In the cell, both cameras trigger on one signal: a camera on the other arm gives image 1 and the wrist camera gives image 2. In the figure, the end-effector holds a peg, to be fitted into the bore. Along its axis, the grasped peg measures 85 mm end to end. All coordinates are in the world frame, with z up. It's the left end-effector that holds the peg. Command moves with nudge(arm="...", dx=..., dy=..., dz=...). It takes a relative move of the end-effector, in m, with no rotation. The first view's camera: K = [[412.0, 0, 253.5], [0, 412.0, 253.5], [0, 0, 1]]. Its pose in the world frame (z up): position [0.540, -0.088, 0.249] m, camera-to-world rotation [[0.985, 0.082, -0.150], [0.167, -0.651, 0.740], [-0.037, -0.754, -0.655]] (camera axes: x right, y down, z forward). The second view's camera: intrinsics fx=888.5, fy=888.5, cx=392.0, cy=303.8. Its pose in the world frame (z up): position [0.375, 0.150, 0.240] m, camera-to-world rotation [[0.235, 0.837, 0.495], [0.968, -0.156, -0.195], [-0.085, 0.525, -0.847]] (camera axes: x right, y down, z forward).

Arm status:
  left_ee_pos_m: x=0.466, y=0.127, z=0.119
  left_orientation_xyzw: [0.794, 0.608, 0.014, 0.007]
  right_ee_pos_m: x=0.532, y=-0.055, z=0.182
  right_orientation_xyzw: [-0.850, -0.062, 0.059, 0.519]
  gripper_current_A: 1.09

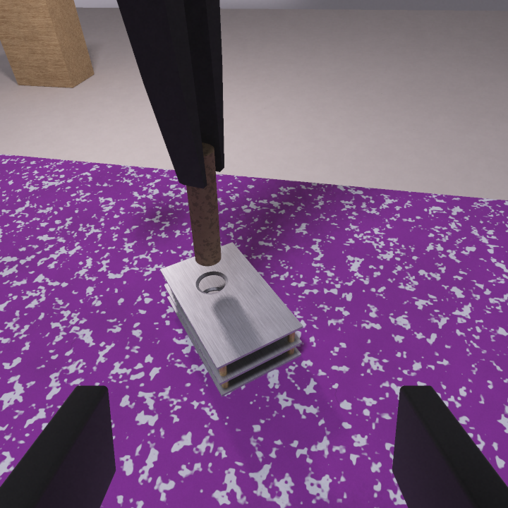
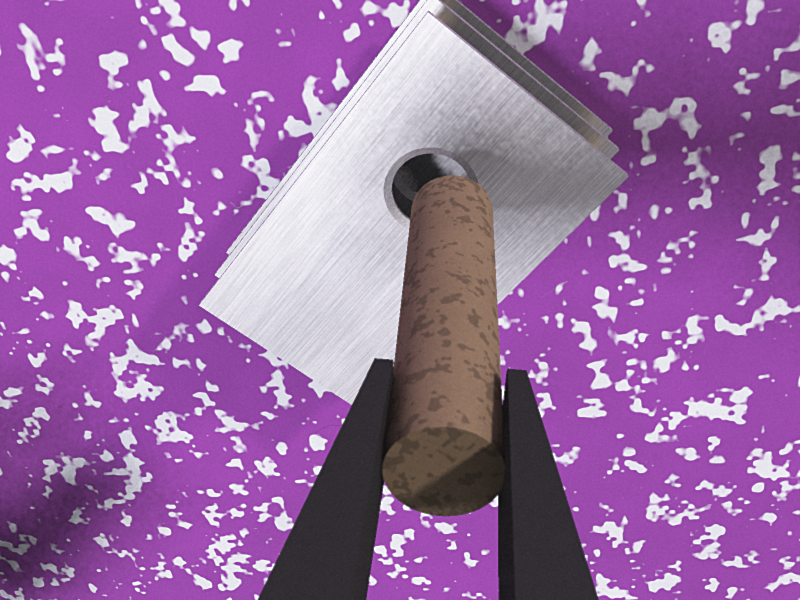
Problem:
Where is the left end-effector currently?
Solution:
x=0.466, y=0.127, z=0.119
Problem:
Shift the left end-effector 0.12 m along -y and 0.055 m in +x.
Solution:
nudge(arm="left", dx=0.055, dy=-0.120, dz=0.000)
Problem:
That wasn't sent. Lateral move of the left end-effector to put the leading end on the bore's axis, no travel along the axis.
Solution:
nudge(arm="left", dx=0.002, dy=-0.006, dz=0.000)
